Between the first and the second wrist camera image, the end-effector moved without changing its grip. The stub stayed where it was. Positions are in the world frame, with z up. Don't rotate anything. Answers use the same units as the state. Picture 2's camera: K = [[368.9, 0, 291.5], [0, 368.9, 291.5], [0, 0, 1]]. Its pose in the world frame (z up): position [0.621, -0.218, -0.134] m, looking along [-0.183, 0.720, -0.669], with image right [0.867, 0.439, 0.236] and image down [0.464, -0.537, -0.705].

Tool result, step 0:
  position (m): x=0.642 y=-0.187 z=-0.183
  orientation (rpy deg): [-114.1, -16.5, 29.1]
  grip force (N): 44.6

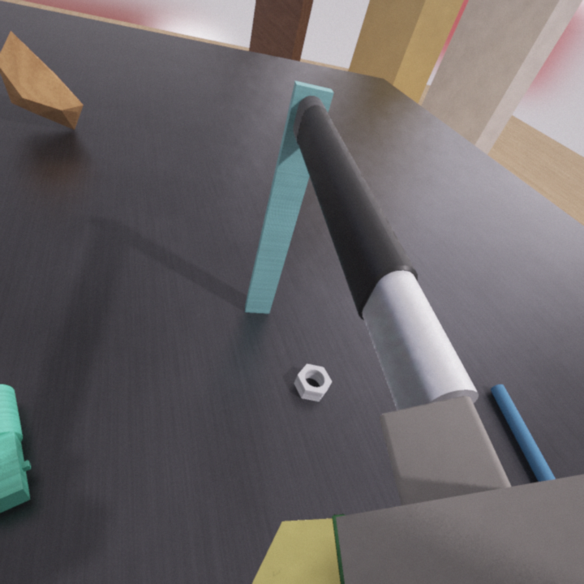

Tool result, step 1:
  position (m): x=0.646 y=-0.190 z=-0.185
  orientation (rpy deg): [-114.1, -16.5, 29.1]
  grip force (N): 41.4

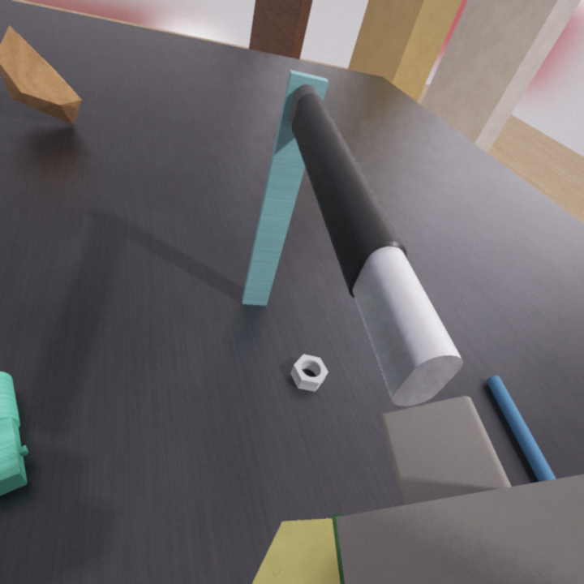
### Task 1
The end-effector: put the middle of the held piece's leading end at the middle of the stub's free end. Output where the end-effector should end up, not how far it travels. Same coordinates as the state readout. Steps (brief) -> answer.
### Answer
Now at x=0.646 y=-0.190 z=-0.185
Move by x=-0.004 y=0.006 z=0.004
x: 0.646 - 0.004 = 0.642
y: -0.190 + 0.006 = -0.184
z: -0.185 + 0.004 = -0.181
Final answer: x=0.642 y=-0.184 z=-0.181
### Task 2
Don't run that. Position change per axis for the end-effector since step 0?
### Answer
x=0.004 y=-0.003 z=-0.002
